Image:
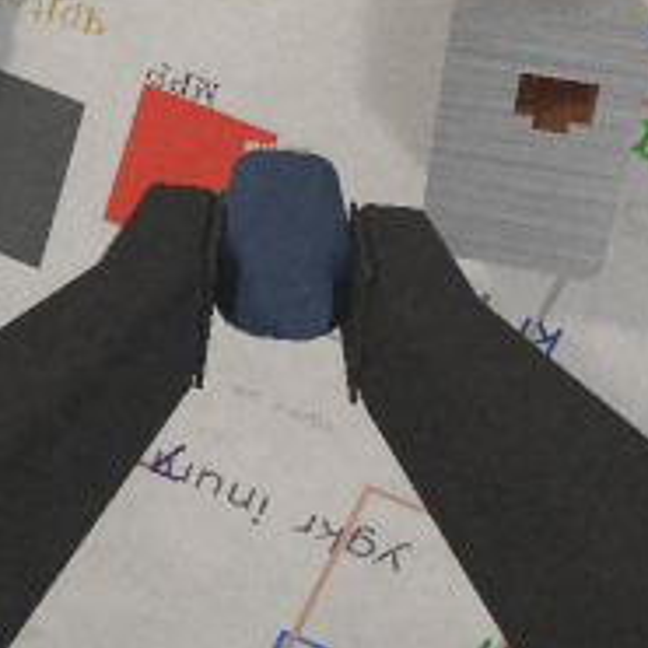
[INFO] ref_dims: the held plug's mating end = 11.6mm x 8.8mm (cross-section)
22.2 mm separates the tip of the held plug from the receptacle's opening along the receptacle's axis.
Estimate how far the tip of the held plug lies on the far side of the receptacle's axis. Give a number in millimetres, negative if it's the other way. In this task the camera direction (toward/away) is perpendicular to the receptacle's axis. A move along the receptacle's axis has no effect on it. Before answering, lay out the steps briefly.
Tip at [282, 166], receptacle at [556, 99]
Gap along the axis ≈ 22.2 mm
Pushed straight in, it lands at [308, 102]
Its miss has a component of 49.5 px farther from the camera
Scale that way ≈ 5.58 px/mm
Offset = 49.5 / 5.58 = 8.9 mm
So: +8.9
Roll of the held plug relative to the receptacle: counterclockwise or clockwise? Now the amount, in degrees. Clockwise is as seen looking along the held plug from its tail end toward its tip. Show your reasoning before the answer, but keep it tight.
Across its tip, its midline runs from [243, 162] to [321, 170]
Matched to the receptacle, that would run from [243, 162] to [321, 170]
So it's rolled about 0°
So: 0 degrees
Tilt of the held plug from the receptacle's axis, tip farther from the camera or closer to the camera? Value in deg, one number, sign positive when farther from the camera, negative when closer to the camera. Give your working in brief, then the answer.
If it were straight, the held plug would be seen about 31° from end-on
It's seen about 15° from end-on
Its tail end leans 31 - 15 = 16° closer to the camera, so its tip points farther from the camera
So: +16
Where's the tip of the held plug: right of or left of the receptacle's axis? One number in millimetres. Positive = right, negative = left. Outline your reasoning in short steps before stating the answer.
Tip at [282, 166], receptacle at [556, 99]
Gap along the axis ≈ 22.2 mm
Pushed straight in, it lands at [308, 102]
Its miss has a component of 242.3 px left
Scale that way ≈ 6.26 px/mm
Offset = 242.3 / 6.26 = 38.7 mm
So: -38.7
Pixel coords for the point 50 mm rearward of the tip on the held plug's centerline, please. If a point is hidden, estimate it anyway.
[284, 295]
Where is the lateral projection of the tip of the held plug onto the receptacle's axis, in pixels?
[559, 166]
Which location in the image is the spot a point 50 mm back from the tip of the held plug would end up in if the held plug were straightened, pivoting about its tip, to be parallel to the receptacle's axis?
[190, 387]
